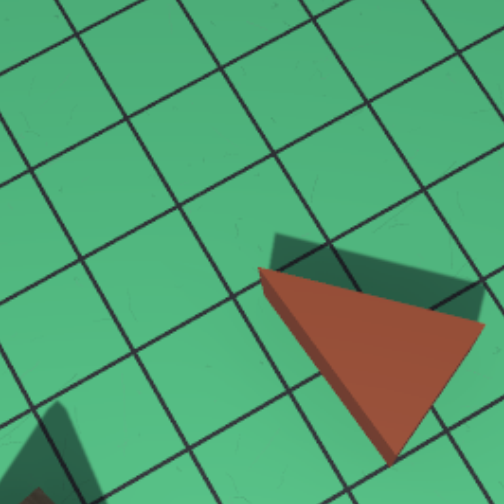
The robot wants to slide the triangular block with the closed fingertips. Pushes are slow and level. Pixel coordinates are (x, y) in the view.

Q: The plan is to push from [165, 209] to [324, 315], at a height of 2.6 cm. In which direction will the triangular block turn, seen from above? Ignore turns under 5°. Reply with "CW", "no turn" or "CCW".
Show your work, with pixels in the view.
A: In the view, it goes mostly right.
The center of mass is at [377, 359]. Projected to the push's height, it's at [378, 352].
The push's line passes through the center of mass.
Pushing right, through the center of mass, slides it with almost no turn.
Answer: no turn
